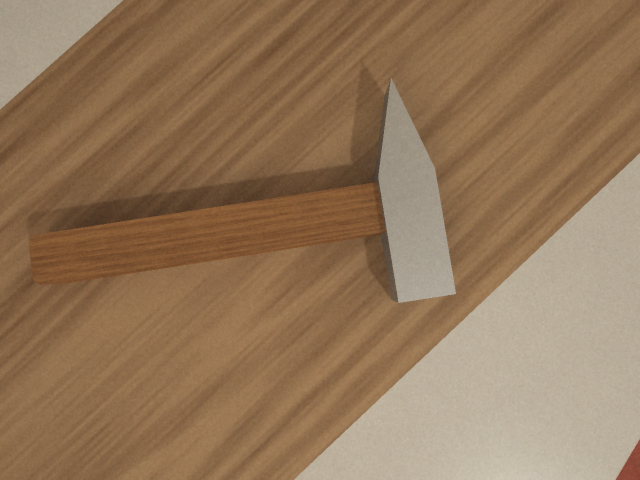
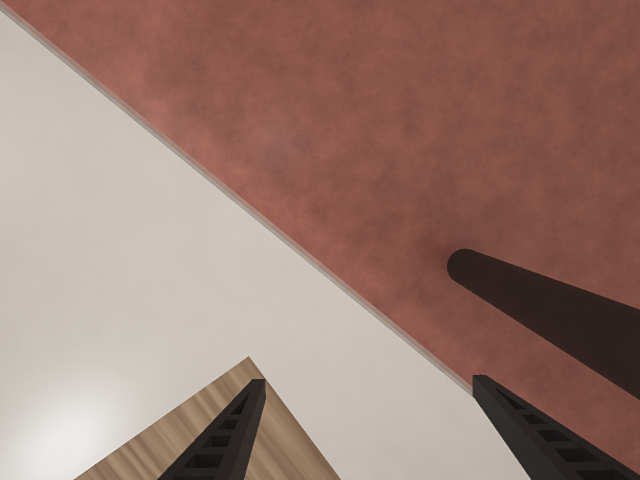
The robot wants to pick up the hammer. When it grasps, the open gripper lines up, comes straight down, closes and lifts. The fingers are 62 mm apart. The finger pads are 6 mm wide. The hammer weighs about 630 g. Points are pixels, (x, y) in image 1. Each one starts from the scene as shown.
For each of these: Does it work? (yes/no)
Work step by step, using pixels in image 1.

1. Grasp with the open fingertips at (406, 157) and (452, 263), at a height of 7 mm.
Way in: a finger hits the hammer at (415, 139).
Answer: no

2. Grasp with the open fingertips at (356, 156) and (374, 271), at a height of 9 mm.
Way in: clear.
The fingers overlap it by 12 mm from their tips.
Width at the pads: 25 mm
Once gripped, the pads press on it head-on.
Weight: about 630 g
Center of mass: (389, 213), 12 mm horizontally from the middle of where it's gripped
The pads can hold that.
Answer: yes

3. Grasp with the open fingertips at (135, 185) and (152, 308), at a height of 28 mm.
Way in: clear.
Between the pads: nothing. They close 6 mm short of it.
Answer: no

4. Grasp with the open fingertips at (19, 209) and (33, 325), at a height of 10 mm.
Way in: clear.
Between the pads: nothing. They close 5 mm to the side of it.
Answer: no

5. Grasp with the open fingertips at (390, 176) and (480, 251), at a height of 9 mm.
Way in: a finger hits the hammer at (395, 162).
Answer: no
